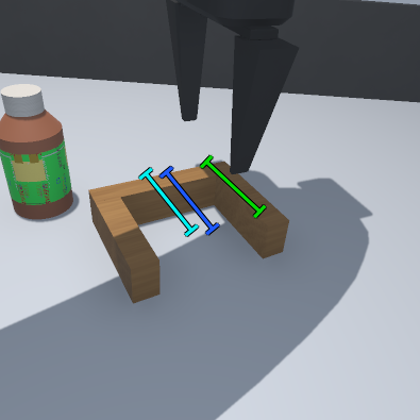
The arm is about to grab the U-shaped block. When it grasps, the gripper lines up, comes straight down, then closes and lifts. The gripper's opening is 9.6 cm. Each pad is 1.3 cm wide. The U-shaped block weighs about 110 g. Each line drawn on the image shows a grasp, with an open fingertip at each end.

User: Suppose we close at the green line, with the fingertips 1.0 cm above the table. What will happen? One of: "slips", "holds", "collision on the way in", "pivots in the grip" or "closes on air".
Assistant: collision on the way in
